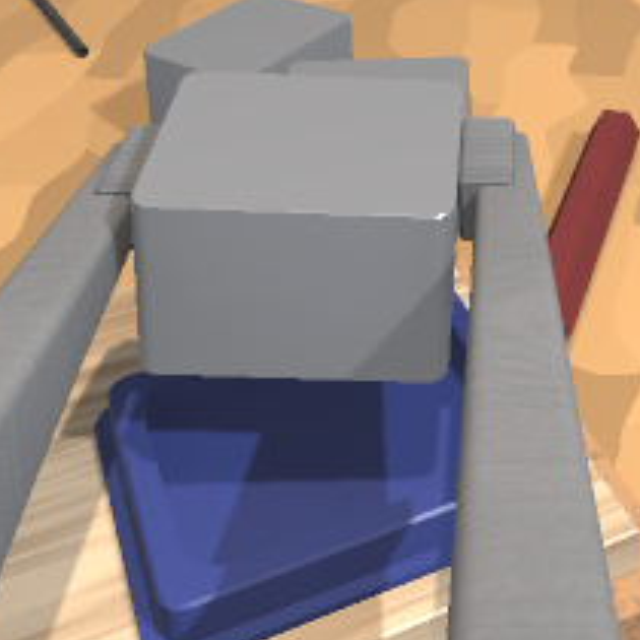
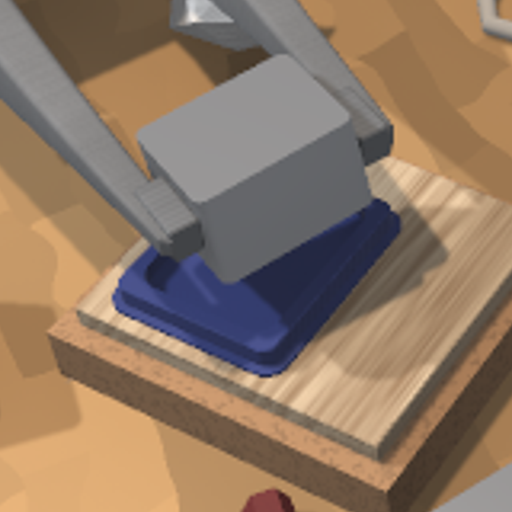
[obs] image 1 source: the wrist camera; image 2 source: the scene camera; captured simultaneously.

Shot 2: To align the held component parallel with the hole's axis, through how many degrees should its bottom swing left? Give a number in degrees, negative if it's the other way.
6
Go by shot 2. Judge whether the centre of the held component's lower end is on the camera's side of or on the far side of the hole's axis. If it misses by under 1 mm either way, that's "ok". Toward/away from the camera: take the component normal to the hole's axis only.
Camera's side
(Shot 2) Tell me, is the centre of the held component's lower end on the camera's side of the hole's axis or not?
Yes
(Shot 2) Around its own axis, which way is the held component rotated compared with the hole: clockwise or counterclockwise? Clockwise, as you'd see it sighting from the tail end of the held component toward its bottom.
Clockwise
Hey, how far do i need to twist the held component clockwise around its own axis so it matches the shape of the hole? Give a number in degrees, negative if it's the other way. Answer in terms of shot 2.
-25
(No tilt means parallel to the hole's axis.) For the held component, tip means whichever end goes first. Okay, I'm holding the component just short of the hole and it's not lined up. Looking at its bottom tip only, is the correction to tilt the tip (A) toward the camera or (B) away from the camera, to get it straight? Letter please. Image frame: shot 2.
B
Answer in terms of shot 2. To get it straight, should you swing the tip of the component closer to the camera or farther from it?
farther
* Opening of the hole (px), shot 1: (328, 418)
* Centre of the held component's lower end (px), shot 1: (309, 295)
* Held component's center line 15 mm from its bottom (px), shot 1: (309, 194)
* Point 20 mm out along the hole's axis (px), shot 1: (319, 276)
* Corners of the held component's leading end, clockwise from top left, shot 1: (190, 219), (457, 228), (447, 383), (134, 374)
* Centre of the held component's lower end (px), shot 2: (269, 207)
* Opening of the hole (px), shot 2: (255, 243)
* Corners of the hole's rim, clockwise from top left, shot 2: (248, 157), (373, 209), (264, 337), (134, 279)
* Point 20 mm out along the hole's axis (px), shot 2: (243, 177)
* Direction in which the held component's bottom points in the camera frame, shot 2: [0.13, 0.67, 0.73]
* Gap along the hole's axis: 13.9 mm
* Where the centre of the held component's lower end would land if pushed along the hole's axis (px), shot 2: (277, 253)
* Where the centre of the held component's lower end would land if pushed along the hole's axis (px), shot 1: (315, 390)
